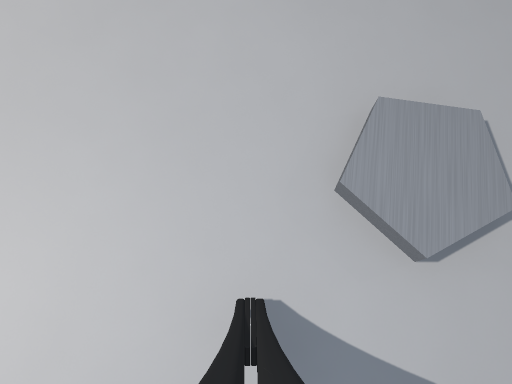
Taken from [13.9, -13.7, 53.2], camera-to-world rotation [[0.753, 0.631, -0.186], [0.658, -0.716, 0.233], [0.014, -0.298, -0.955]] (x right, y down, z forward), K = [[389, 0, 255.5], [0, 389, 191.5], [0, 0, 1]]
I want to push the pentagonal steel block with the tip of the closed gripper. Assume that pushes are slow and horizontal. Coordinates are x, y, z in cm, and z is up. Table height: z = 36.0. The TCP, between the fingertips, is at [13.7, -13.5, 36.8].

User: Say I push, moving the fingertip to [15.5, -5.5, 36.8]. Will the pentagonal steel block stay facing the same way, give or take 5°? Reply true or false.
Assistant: true
